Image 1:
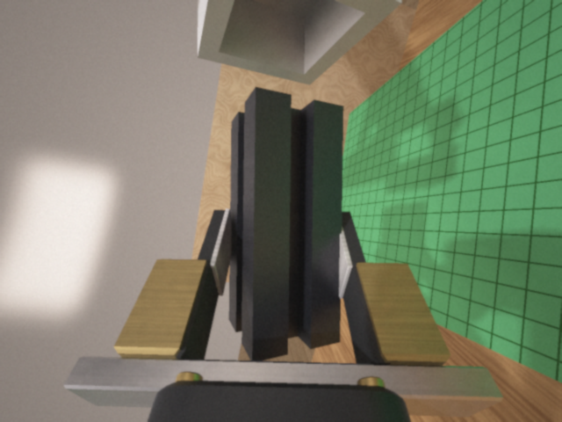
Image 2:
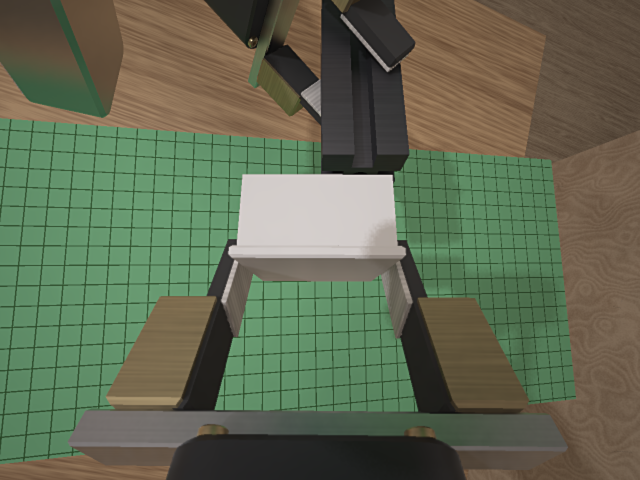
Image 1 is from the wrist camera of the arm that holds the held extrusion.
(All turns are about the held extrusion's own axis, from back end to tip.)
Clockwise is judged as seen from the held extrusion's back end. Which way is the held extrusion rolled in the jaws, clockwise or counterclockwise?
Clockwise
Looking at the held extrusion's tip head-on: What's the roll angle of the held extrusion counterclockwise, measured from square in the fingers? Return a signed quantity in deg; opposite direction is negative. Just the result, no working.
24
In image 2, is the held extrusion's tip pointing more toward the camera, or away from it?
Toward
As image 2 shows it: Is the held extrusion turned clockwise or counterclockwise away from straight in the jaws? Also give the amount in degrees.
Counterclockwise, 24 degrees
